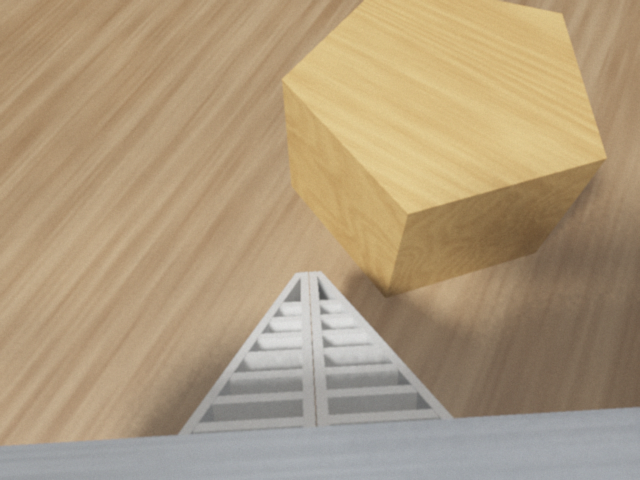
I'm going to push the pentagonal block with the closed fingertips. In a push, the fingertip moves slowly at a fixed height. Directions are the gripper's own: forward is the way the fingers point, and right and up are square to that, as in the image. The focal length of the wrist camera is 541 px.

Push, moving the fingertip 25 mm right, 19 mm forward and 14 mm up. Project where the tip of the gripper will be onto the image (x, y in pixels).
[410, 209]

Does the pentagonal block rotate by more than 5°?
Yes

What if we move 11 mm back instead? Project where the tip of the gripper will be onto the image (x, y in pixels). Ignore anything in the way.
[312, 339]

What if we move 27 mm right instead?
[434, 301]

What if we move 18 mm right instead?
[396, 303]

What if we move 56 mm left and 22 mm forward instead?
[80, 271]
